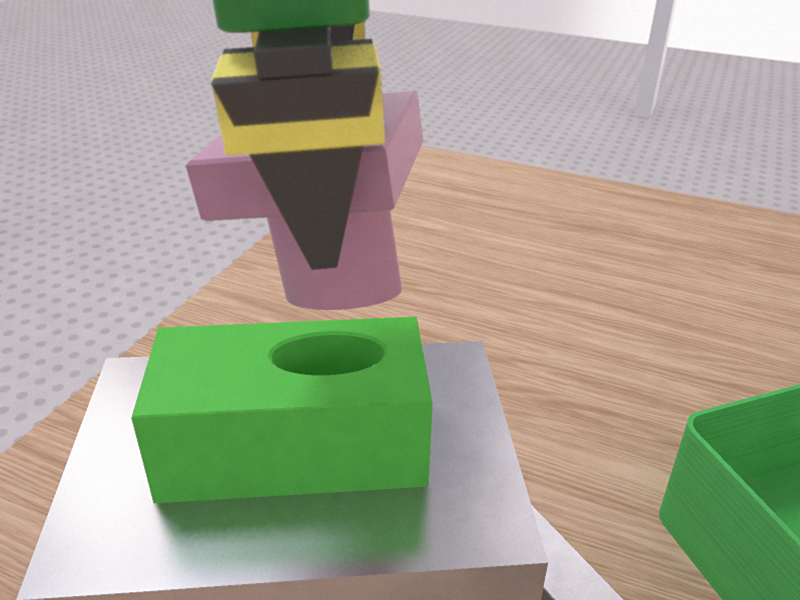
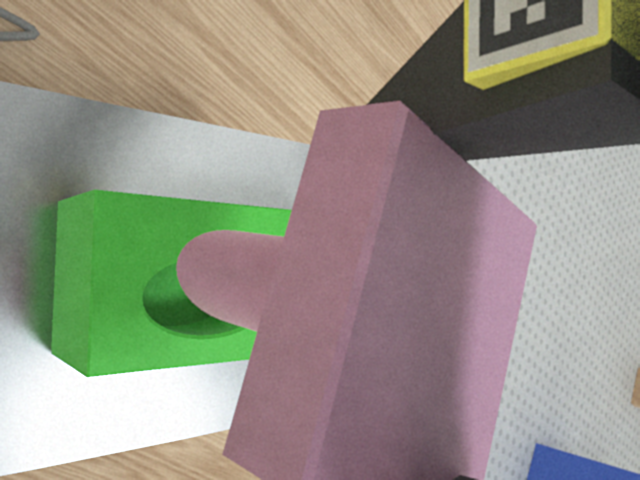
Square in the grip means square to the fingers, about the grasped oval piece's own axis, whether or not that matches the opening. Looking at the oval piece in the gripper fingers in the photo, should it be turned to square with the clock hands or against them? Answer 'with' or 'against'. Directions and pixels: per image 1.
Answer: against
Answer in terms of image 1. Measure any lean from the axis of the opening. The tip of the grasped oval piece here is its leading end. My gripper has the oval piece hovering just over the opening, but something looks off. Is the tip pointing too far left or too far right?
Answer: Too far right.
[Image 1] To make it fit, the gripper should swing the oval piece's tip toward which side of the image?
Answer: Left
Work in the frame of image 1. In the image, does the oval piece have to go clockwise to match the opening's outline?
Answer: No.
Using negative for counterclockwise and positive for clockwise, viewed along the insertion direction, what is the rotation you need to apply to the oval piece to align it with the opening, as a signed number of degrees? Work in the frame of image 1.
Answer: -14°
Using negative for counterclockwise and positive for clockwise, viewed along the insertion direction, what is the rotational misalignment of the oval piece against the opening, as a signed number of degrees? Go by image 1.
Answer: +14°
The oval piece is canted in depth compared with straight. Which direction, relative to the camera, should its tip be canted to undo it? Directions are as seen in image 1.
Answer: Away from the camera
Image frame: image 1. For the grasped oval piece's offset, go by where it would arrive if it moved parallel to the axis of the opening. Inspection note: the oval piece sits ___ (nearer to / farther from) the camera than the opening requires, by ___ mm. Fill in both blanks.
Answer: Nearer to, 6.1 mm
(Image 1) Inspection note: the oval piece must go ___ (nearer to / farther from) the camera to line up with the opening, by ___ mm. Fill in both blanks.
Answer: Farther from, 6.1 mm
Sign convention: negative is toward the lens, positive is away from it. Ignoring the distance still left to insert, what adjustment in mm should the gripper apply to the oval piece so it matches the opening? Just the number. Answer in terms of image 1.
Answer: 6.1
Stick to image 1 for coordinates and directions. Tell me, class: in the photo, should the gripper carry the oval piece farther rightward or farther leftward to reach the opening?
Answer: It should carry it farther leftward.
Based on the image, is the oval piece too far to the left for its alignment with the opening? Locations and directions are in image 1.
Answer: No
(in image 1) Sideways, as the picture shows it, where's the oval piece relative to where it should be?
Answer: Too far right
